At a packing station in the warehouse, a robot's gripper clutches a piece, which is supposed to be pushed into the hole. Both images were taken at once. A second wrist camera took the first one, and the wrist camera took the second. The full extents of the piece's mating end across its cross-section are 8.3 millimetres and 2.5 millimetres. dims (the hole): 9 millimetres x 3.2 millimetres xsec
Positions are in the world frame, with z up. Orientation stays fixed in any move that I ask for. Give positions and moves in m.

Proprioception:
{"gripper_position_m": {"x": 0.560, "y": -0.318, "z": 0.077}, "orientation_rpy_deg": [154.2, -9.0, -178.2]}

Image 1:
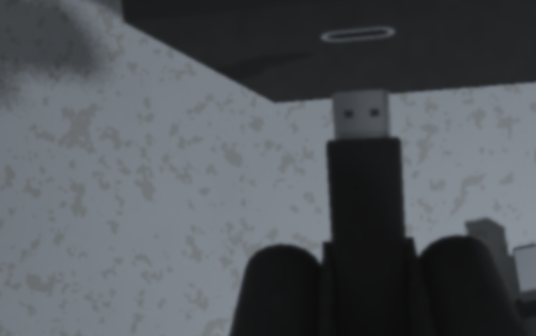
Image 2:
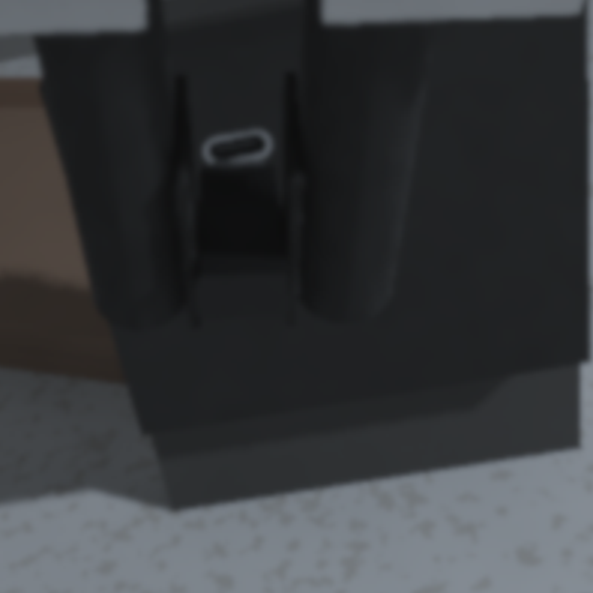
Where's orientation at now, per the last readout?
[154.2, -9.0, -178.2]
